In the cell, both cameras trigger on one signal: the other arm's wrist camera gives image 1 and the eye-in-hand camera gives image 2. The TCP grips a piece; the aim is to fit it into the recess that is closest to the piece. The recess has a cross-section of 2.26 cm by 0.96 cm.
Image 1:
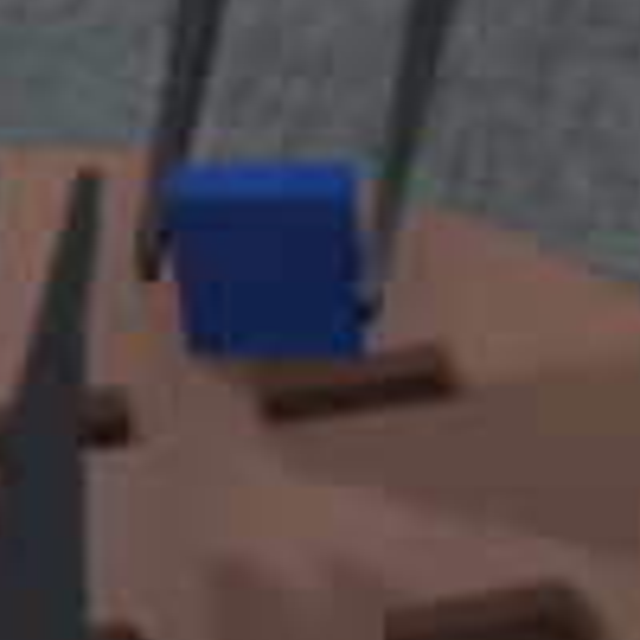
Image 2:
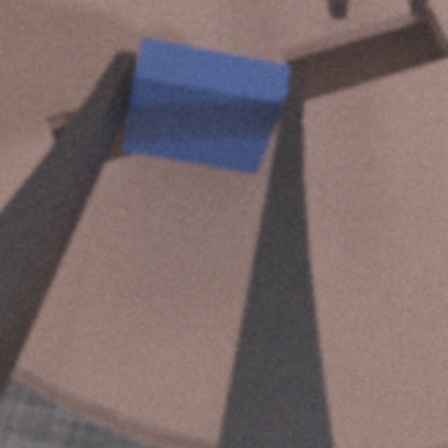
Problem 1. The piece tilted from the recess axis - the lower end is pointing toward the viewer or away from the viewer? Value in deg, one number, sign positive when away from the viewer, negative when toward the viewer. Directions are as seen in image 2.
-1.6
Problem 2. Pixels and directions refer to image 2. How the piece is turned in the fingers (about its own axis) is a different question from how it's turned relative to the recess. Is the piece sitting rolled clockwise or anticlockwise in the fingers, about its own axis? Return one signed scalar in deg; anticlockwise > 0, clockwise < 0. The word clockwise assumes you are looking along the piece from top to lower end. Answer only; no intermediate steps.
0.5
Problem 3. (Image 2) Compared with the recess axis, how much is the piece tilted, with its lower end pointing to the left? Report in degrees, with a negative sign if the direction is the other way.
8.9
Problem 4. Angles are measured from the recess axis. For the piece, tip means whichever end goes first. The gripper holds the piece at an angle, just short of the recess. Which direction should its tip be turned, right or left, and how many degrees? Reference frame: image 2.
Right, 8.9 degrees
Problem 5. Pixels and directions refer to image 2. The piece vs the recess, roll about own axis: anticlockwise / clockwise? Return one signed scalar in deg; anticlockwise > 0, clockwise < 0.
-26.0
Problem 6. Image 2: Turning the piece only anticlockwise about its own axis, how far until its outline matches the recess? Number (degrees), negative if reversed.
26.0
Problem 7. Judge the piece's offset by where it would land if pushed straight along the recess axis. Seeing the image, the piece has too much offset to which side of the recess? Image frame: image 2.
The right
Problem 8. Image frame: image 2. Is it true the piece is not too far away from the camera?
Yes
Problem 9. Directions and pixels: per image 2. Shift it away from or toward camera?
Away
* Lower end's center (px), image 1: (278, 339)
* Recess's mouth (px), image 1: (359, 382)
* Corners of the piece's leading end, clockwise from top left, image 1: (198, 320), (369, 324), (363, 360), (187, 354)
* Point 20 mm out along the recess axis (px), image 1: (374, 222)
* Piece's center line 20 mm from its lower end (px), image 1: (258, 185)
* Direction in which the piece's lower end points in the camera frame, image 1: [0.14, 0.84, 0.53]
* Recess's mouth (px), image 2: (133, 123)
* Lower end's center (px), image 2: (193, 145)
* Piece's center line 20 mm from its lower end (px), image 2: (213, 72)
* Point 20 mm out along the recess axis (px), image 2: (121, 55)
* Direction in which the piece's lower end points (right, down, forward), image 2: [-0.21, 0.52, 0.83]
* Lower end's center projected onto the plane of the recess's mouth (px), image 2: (193, 150)
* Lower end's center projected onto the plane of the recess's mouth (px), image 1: (278, 352)
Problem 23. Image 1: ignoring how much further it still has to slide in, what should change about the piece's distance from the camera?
make it closer
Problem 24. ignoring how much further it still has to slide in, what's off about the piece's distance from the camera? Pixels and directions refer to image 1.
it's too far
